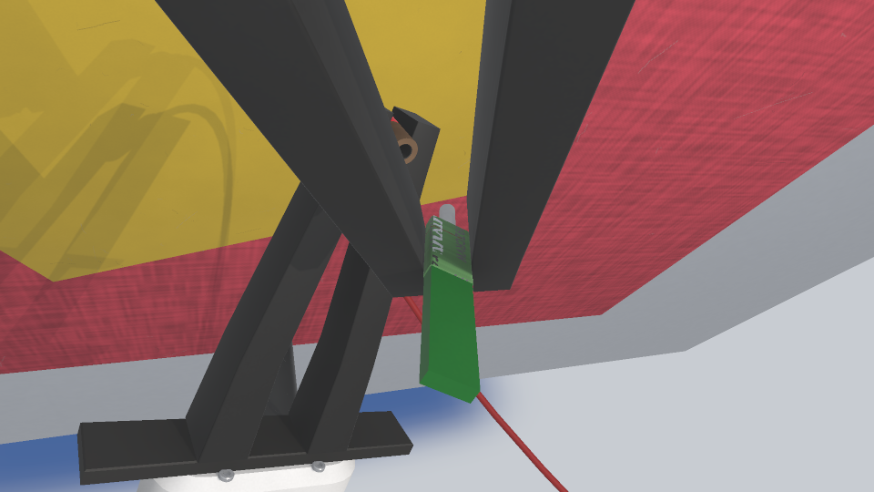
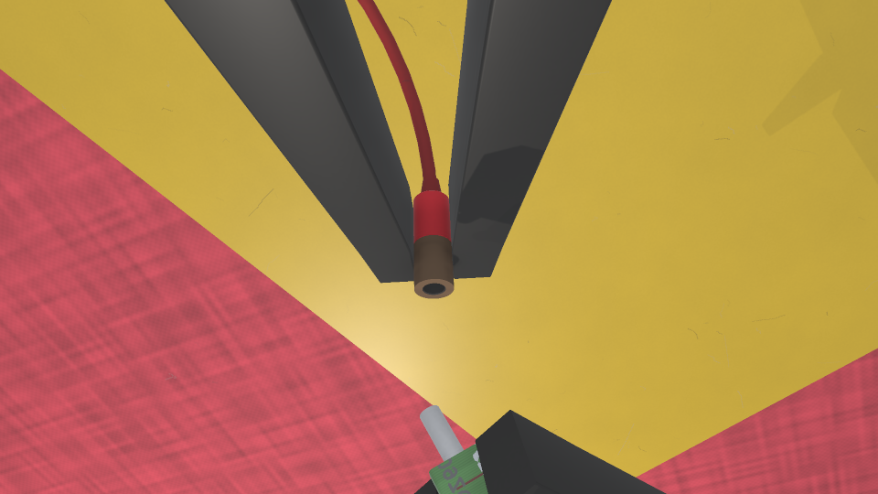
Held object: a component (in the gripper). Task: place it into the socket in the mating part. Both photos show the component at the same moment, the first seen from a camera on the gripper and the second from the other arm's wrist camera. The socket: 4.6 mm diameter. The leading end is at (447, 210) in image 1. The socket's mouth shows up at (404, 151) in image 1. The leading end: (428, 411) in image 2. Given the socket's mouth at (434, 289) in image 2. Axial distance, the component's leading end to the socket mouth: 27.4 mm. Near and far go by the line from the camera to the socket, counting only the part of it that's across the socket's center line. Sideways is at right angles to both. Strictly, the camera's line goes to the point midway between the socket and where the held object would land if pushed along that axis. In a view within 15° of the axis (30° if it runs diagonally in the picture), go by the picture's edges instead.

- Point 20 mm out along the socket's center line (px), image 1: (434, 187)
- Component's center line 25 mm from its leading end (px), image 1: (448, 263)
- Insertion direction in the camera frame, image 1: [-0.43, -0.58, 0.69]
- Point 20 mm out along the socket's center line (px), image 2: (436, 377)
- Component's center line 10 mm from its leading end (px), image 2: (455, 458)
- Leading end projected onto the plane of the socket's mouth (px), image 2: (426, 284)
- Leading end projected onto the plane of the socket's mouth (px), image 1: (405, 159)
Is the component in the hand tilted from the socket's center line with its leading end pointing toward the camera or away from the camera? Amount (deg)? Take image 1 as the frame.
22° away
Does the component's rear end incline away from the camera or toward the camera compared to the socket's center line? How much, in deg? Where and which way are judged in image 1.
22° toward
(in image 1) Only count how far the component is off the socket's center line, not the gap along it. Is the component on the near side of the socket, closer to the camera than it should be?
No
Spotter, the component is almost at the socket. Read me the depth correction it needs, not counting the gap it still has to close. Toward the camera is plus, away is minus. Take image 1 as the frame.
+2.4 mm
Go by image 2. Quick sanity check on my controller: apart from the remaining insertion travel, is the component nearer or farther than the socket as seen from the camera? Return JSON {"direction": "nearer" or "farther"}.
{"direction": "nearer"}
